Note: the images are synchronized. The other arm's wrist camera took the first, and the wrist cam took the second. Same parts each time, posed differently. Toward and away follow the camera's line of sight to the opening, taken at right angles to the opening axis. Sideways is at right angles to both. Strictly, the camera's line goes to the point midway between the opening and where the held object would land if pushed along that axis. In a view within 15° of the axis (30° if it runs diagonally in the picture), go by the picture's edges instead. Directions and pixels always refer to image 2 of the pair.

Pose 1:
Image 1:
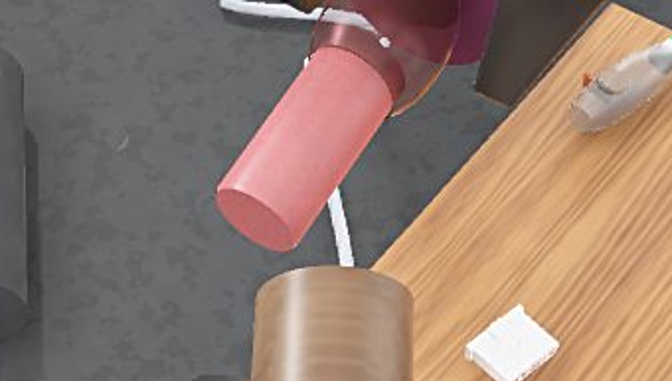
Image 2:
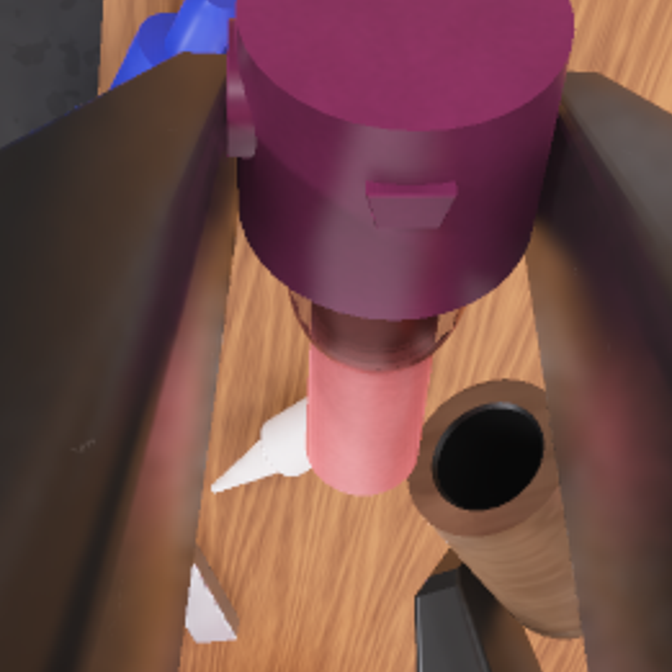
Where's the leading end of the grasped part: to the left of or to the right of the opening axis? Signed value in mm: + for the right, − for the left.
-8.6
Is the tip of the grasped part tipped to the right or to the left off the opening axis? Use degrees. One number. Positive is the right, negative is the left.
-24
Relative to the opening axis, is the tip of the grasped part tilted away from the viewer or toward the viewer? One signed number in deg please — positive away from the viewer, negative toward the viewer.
17
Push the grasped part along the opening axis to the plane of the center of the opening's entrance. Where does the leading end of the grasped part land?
[402, 493]
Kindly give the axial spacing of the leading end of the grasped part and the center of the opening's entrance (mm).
9.0 mm

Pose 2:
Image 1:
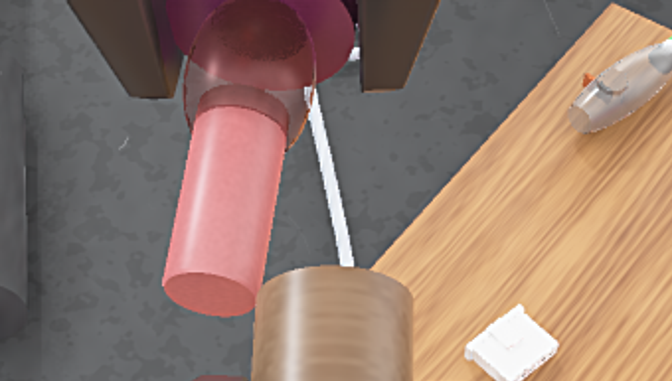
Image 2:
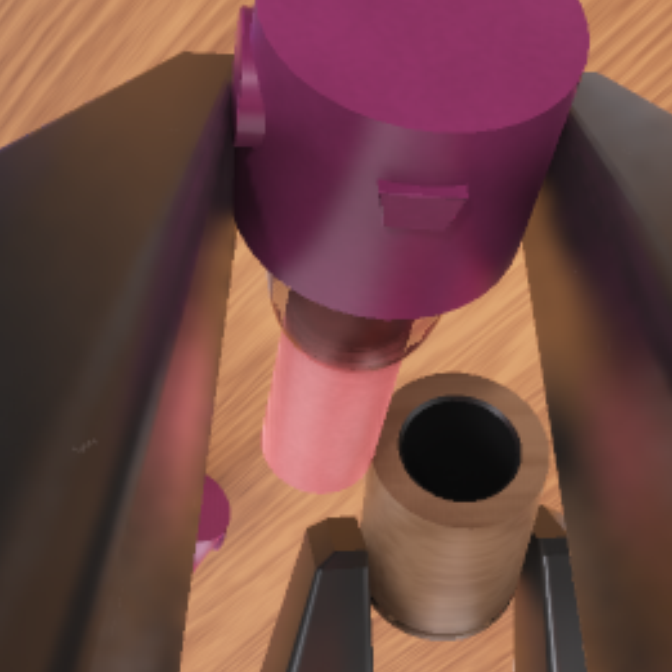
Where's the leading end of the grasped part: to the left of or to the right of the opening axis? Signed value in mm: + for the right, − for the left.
-13.3
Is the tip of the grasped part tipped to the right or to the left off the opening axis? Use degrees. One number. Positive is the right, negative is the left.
-6
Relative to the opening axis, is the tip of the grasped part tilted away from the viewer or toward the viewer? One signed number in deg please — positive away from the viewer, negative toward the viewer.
-1
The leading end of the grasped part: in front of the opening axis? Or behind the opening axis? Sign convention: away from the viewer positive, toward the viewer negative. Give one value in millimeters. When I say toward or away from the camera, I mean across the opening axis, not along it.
-2.4
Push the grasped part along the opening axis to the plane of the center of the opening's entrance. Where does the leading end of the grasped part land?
[316, 449]
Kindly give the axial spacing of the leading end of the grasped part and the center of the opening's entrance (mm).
0.7 mm

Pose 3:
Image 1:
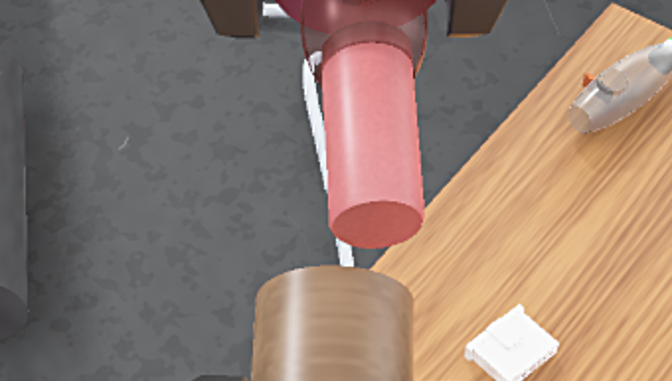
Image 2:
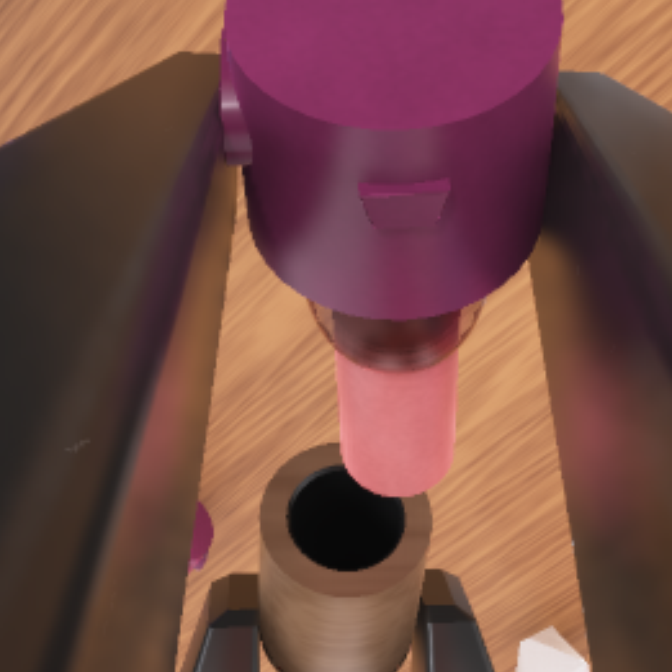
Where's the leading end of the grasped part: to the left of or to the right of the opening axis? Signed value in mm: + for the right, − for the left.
4.2
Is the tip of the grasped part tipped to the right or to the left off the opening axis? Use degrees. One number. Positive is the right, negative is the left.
4
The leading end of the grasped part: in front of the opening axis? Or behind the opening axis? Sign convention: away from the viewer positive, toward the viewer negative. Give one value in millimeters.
1.7
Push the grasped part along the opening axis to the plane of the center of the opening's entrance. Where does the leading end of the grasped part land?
[390, 506]
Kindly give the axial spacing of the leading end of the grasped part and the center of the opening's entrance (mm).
10.5 mm

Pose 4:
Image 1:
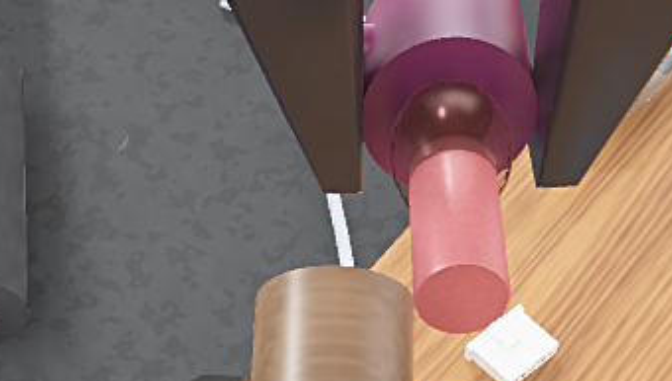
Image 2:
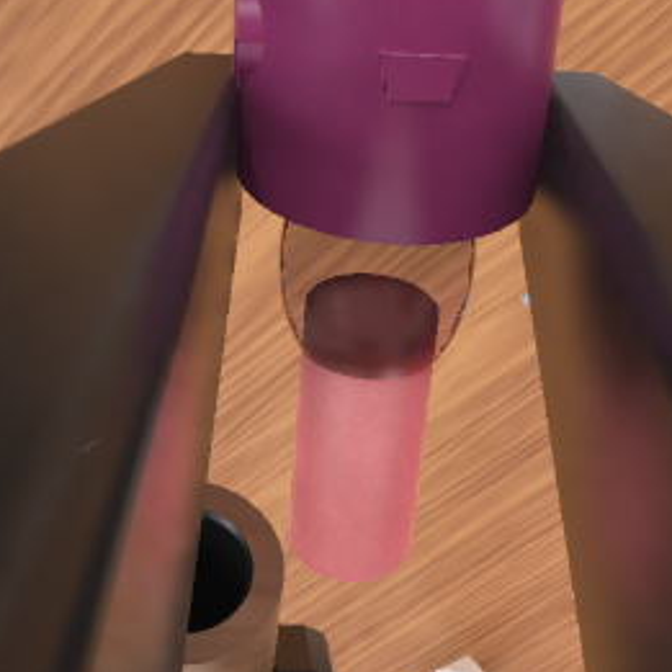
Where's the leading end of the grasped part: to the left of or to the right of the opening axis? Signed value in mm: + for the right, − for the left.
13.7
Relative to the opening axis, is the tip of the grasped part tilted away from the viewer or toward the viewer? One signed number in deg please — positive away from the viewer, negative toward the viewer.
-21
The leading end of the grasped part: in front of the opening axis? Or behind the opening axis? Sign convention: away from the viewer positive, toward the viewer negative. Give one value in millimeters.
2.9
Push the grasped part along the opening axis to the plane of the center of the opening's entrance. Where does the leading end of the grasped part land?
[346, 552]
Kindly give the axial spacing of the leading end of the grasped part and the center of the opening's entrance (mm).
2.0 mm

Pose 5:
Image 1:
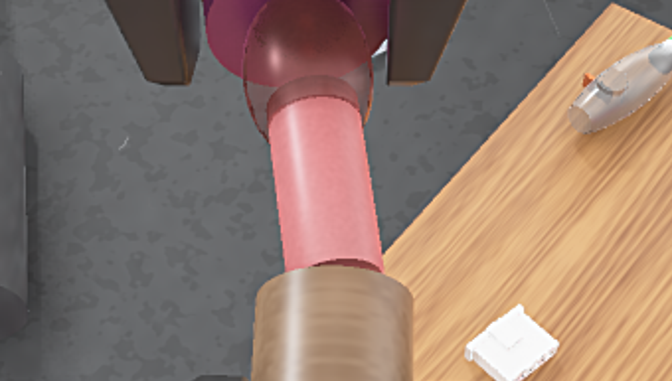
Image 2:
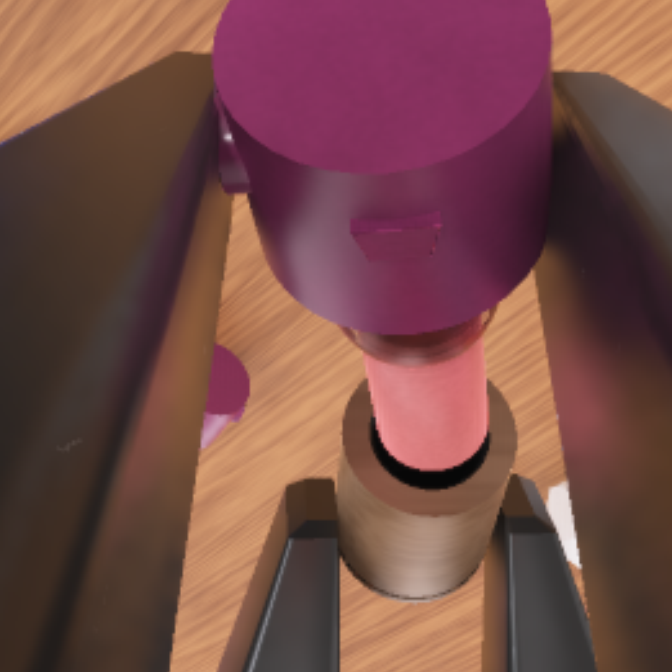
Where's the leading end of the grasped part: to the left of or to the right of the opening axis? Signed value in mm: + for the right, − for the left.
0.1
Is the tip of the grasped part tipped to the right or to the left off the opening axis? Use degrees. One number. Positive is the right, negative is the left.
9
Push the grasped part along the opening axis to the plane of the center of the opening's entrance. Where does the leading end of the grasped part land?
[430, 433]
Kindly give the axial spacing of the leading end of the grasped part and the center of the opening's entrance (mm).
2.5 mm

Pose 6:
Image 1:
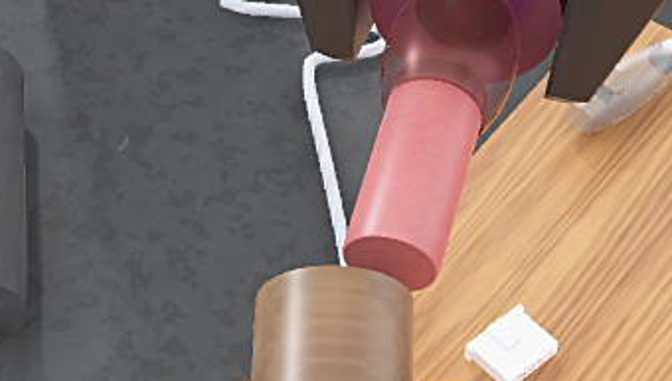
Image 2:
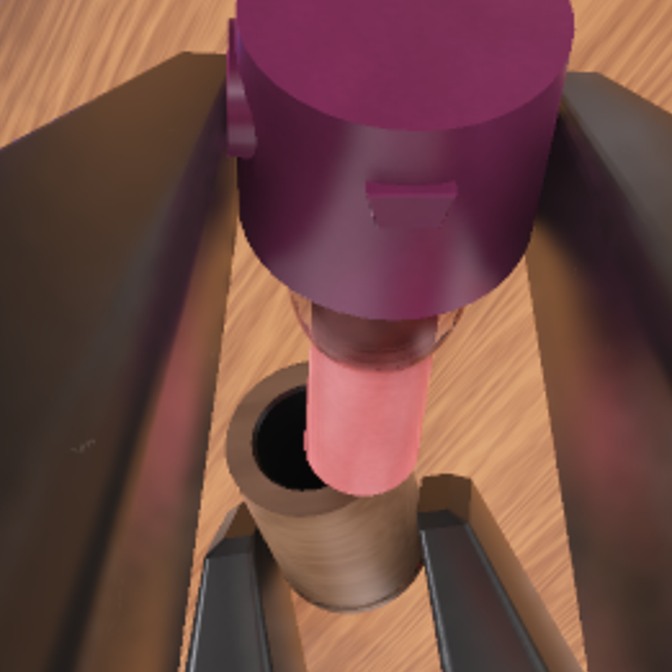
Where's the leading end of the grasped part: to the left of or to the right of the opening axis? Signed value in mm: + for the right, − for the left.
4.1
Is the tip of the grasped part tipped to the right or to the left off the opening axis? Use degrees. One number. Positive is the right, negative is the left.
-14
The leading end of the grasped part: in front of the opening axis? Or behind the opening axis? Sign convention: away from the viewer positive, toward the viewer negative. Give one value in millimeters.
-5.1
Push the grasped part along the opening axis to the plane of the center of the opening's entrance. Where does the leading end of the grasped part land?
[367, 462]
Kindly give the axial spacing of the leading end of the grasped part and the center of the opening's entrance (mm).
3.0 mm
